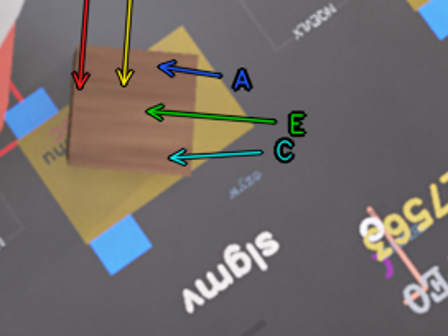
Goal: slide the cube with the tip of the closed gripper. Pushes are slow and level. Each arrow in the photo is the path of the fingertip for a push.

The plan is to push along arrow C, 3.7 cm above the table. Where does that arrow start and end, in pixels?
From [260, 152] to [171, 157]

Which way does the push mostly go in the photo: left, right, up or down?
left

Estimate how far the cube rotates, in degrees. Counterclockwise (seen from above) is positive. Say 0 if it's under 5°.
-12
